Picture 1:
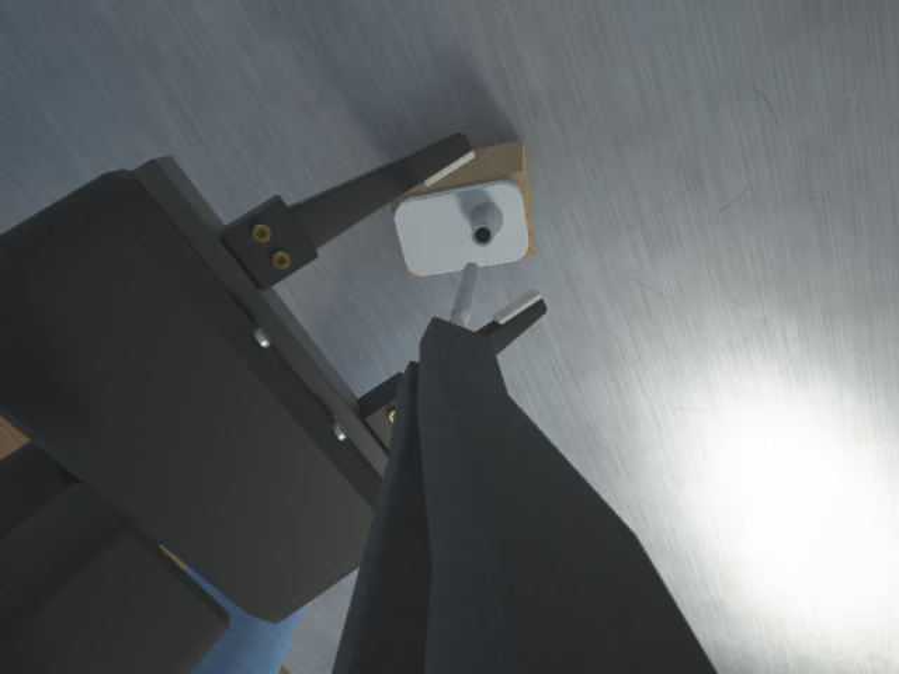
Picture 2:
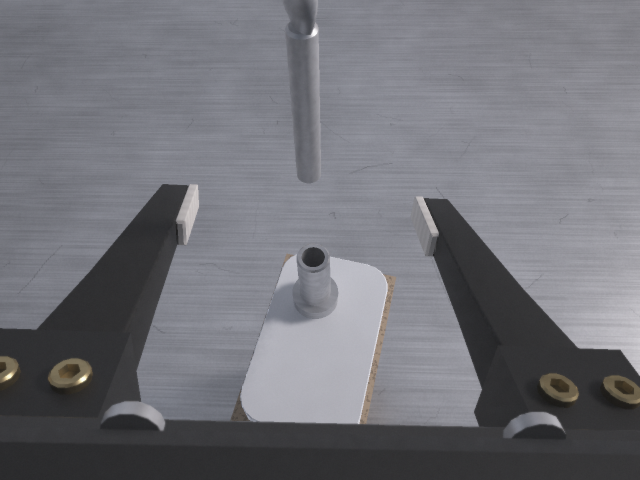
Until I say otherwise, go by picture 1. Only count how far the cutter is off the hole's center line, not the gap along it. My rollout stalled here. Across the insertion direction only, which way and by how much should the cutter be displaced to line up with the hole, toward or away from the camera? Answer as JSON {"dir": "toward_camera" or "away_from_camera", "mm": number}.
{"dir": "toward_camera", "mm": 0.8}
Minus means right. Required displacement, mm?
-0.8 mm
